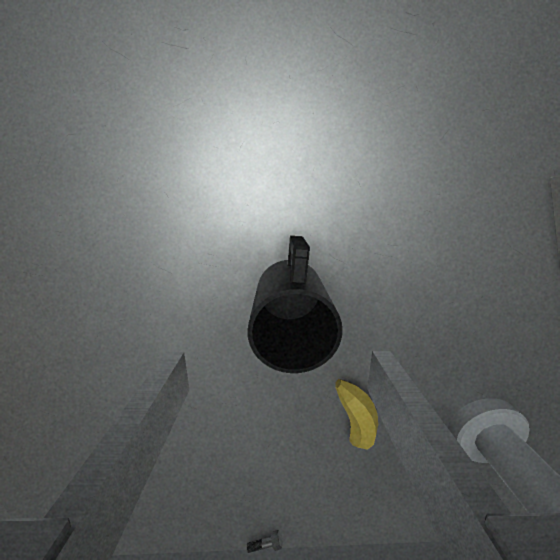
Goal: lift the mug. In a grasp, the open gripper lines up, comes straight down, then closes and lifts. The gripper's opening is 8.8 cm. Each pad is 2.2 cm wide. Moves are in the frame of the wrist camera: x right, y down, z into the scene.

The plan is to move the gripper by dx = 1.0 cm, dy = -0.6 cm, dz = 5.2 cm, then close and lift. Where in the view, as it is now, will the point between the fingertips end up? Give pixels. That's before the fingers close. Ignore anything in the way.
(292, 333)

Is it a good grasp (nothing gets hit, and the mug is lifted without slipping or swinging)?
No

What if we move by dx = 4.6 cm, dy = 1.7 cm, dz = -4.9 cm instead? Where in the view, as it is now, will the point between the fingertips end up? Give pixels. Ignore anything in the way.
(437, 489)

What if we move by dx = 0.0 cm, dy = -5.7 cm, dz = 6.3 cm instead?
(279, 261)

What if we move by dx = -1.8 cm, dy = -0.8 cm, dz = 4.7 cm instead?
(252, 332)

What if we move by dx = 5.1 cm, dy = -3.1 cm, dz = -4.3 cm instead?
(442, 319)
